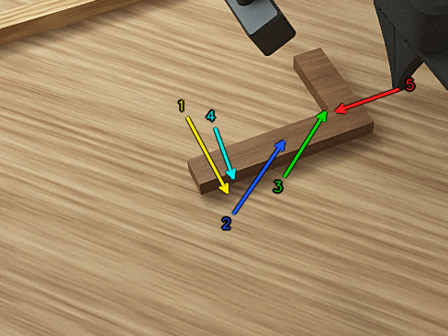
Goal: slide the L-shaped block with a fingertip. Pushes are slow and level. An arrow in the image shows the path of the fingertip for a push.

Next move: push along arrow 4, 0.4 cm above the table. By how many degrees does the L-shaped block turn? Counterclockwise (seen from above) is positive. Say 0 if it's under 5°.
17
